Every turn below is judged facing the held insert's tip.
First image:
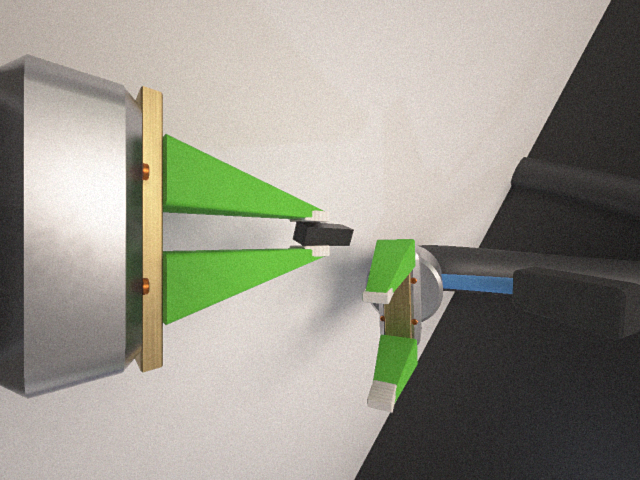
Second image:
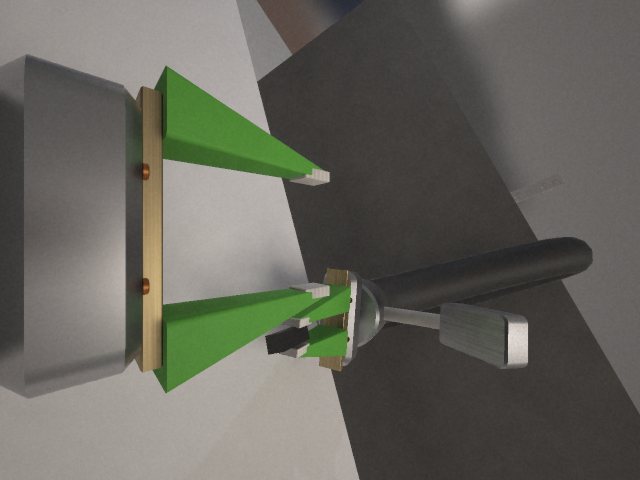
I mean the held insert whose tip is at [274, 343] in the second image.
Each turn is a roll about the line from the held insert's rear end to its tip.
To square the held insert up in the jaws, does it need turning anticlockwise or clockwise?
clockwise
